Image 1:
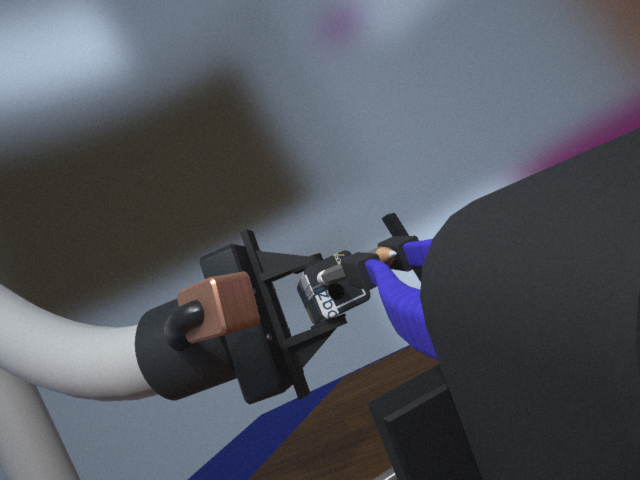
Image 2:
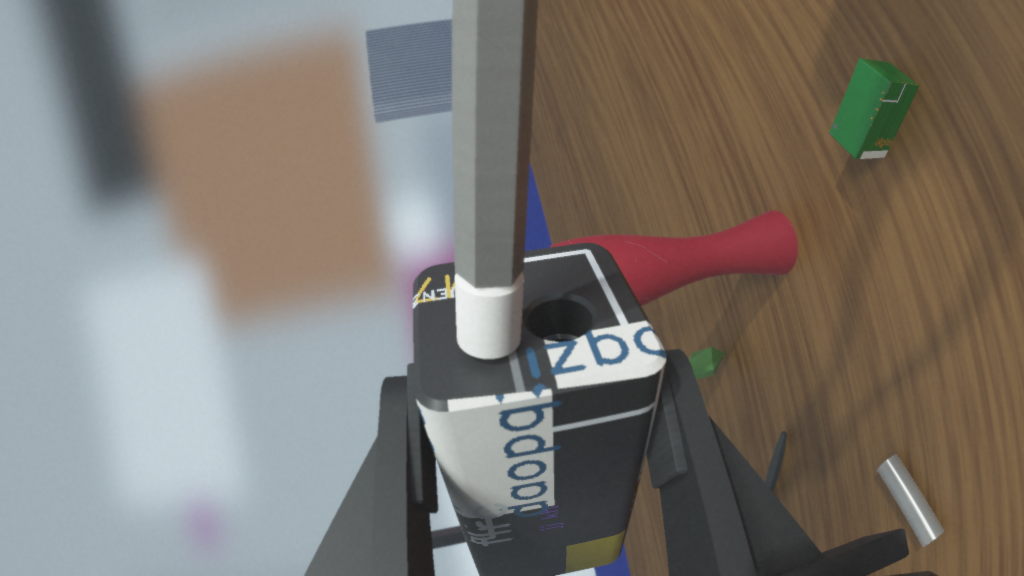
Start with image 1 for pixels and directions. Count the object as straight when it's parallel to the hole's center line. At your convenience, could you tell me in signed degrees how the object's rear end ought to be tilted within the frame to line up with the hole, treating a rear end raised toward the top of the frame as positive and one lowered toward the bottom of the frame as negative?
+5°

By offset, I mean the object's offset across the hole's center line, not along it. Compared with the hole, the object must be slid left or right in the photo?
Right

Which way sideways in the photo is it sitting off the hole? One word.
left

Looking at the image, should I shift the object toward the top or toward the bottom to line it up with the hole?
Shift it toward the bottom of the image.

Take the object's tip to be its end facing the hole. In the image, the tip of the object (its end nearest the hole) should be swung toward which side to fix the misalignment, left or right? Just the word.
right
